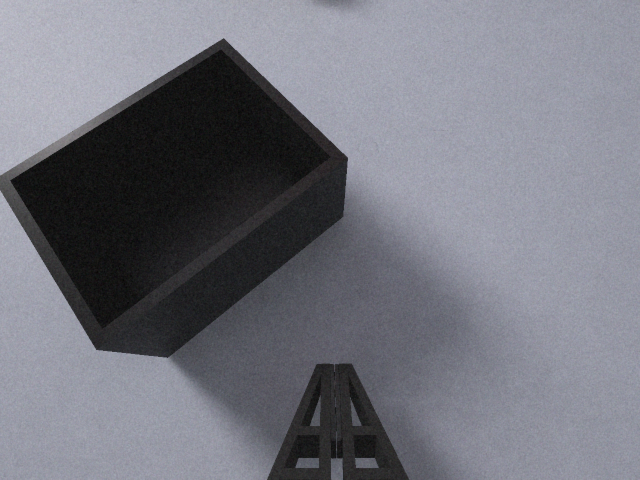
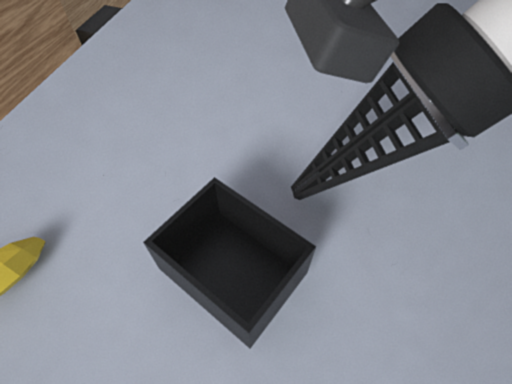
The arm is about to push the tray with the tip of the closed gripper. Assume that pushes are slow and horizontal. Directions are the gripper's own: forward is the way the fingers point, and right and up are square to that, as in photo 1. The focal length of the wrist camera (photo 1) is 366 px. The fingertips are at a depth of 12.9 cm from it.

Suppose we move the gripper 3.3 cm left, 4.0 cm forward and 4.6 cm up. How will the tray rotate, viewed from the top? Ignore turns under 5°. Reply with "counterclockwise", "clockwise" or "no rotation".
counterclockwise
